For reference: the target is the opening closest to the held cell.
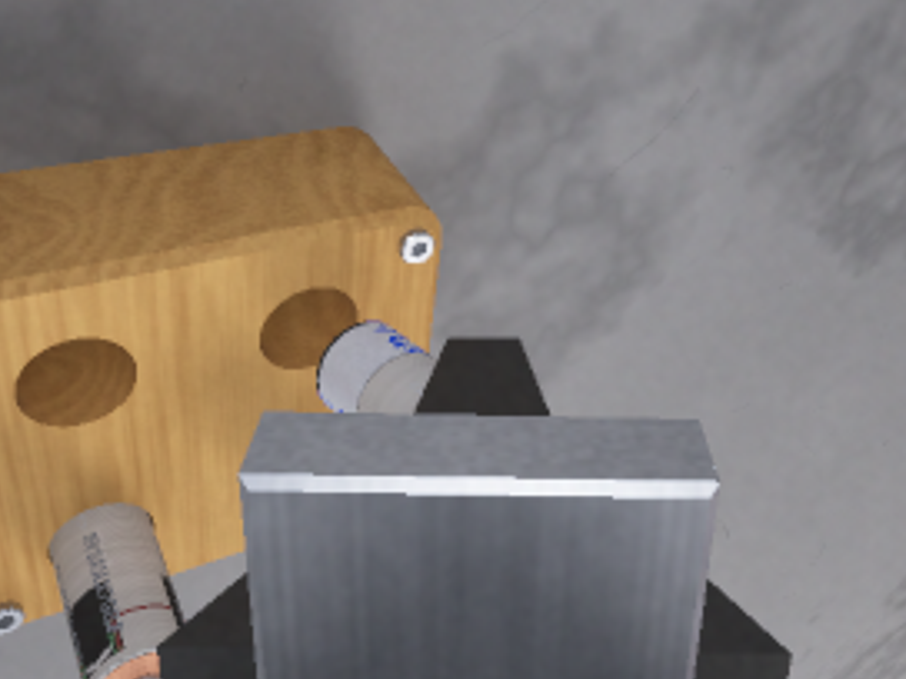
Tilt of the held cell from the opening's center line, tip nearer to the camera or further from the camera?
Further

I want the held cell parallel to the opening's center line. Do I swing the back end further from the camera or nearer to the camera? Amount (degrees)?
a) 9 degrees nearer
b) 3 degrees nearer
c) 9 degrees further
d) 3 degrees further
c

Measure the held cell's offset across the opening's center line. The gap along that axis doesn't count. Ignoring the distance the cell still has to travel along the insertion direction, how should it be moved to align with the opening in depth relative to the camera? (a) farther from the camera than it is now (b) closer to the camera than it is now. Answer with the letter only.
b

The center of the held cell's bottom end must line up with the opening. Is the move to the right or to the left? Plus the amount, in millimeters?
3.3 mm left

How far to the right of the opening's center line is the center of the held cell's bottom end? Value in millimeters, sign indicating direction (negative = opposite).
+3.3

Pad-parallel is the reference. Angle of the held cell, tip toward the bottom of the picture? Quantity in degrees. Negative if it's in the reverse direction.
0

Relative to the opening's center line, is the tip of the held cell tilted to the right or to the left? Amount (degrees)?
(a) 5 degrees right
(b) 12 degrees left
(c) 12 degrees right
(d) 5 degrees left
b

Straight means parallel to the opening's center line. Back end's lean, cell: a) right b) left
a
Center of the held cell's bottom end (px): (359, 366)
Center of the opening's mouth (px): (309, 329)
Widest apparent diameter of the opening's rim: 105 px
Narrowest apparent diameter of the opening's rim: 74 px
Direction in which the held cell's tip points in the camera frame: [-0.61, -0.33, 0.72]
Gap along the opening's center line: 8.0 mm
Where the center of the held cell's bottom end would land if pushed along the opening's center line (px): (338, 332)
